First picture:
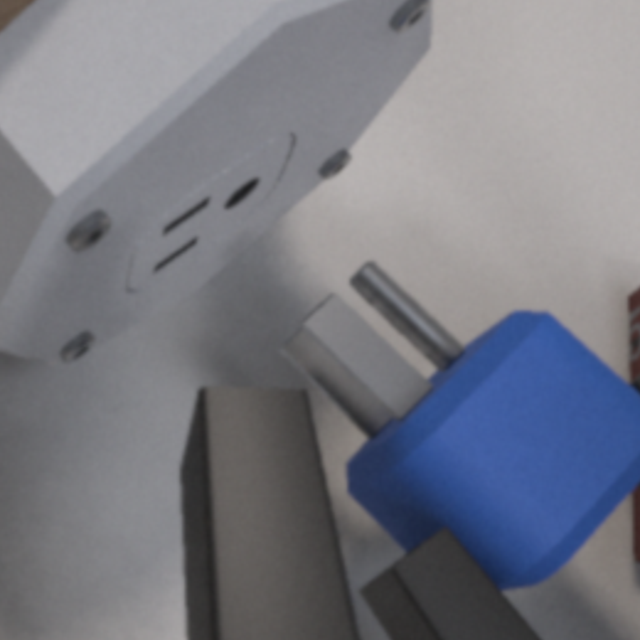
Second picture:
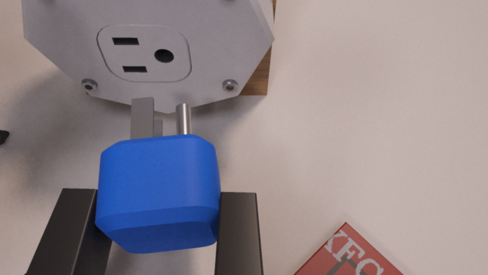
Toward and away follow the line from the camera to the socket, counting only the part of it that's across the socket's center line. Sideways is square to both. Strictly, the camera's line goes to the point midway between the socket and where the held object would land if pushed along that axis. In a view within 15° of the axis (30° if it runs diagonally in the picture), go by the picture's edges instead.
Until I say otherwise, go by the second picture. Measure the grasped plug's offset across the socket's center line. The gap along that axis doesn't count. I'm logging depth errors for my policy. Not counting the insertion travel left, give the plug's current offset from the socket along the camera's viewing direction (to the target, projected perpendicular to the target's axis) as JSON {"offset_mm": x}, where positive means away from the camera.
{"offset_mm": 2.2}
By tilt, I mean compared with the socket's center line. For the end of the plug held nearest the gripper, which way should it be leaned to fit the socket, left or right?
left
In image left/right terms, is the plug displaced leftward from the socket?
No
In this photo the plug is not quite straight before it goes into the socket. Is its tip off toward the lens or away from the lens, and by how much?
Toward the lens, 2°
